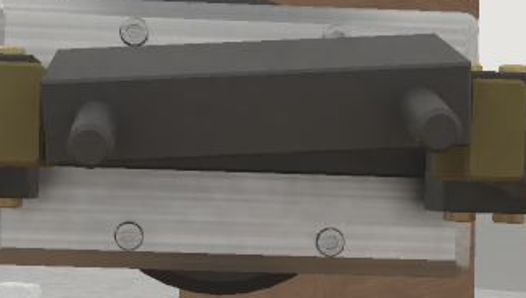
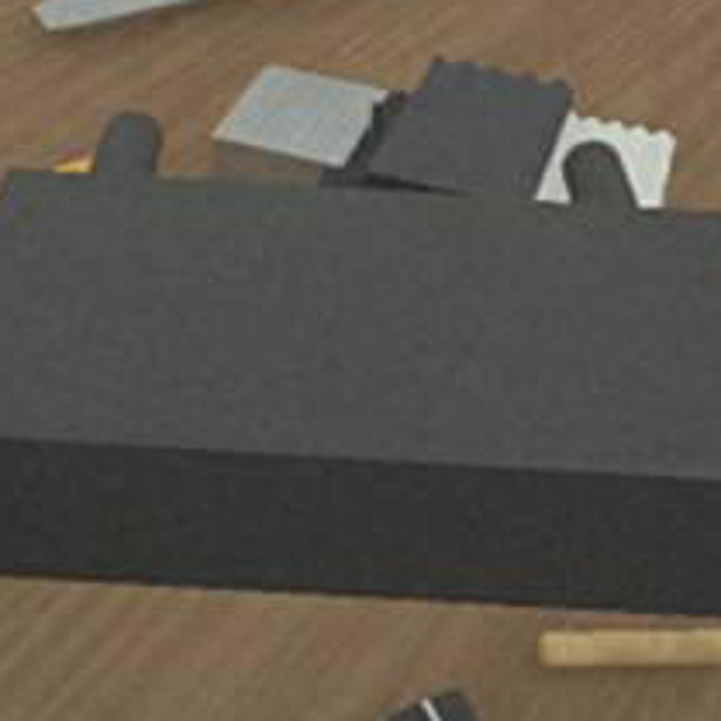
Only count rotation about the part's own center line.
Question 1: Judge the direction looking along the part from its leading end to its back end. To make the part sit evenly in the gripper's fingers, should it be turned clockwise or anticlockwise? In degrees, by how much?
clockwise, 4.5 deg

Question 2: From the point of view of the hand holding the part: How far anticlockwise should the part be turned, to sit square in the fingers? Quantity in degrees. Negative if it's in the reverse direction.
4.5
